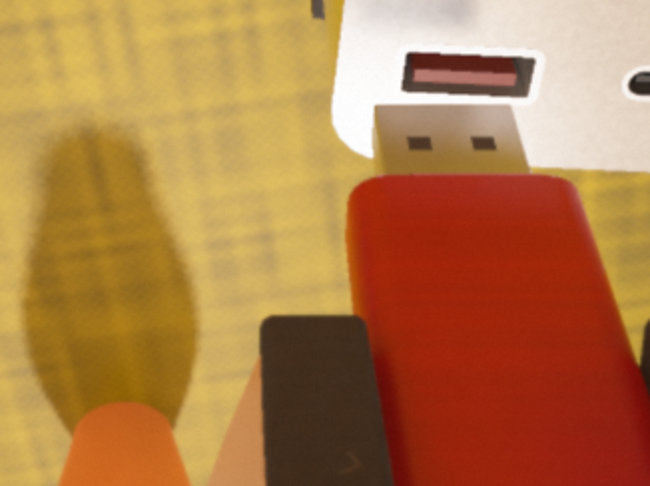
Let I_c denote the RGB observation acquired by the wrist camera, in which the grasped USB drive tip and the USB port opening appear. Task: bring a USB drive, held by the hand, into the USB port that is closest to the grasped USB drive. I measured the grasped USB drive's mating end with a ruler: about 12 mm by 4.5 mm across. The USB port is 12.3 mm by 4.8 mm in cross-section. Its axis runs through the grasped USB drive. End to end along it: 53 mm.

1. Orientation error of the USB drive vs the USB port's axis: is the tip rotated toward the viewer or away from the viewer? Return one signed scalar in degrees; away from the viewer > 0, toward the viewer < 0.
-1

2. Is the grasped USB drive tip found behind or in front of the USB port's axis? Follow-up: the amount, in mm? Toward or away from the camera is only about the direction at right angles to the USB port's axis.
in front, 2.1 mm
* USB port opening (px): (467, 74)
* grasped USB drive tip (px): (440, 122)
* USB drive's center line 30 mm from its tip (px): (499, 395)
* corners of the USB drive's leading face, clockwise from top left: (372, 102), (511, 101), (505, 142), (369, 142)
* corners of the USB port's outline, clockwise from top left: (405, 50), (537, 56), (528, 98), (399, 92)
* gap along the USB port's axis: 9.0 mm
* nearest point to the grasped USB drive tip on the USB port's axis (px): (482, 132)
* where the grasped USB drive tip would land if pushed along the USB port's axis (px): (428, 64)
